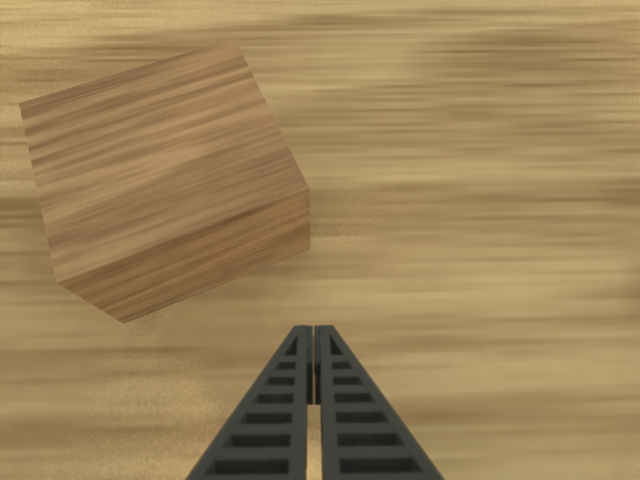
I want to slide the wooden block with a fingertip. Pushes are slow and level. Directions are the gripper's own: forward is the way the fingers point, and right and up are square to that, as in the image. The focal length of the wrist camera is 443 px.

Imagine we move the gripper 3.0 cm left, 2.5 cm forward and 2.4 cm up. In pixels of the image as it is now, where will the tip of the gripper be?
[202, 216]

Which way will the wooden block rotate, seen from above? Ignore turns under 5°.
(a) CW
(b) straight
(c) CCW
b
